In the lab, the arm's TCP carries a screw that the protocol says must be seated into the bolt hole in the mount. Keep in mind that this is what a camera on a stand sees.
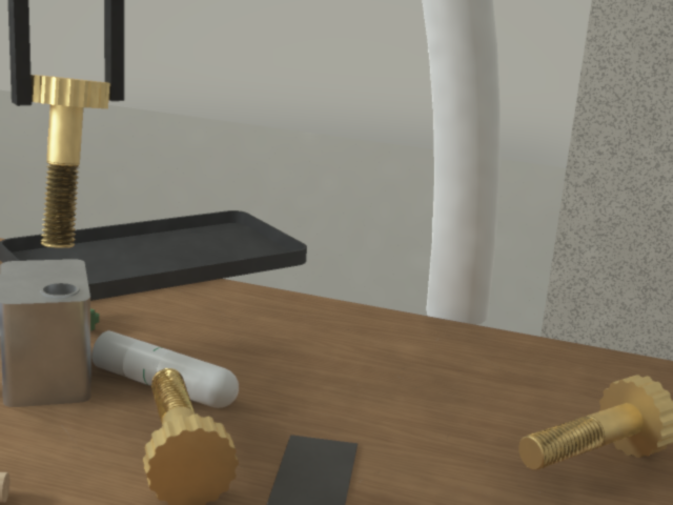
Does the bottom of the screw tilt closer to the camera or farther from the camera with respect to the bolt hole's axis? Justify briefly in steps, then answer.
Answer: If it were straight, the screw would be seen about 71° from end-on
It's seen about 80° from end-on
Its back end leans 80 - 71 = 9° farther from the camera, so its bottom points closer to the camera
Final answer: closer

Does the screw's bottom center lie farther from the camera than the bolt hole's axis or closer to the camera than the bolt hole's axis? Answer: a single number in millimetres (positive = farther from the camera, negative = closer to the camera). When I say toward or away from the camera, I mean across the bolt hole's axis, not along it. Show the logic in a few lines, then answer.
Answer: Bottom at [57, 245], bolt hole at [59, 289]
Gap along the axis ≈ 28.2 mm
Pushed straight in, it lands at [58, 288]
Its miss has a component of 1.0 px farther from the camera
Scale that way ≈ 0.59 px/mm
Offset = 1.0 / 0.59 = 1.7 mm
Final answer: 1.7

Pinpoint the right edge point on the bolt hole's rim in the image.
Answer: [76, 288]

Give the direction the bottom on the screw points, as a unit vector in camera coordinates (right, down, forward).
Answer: [-0.11, 0.98, 0.16]

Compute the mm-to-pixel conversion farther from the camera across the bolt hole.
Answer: 0.6
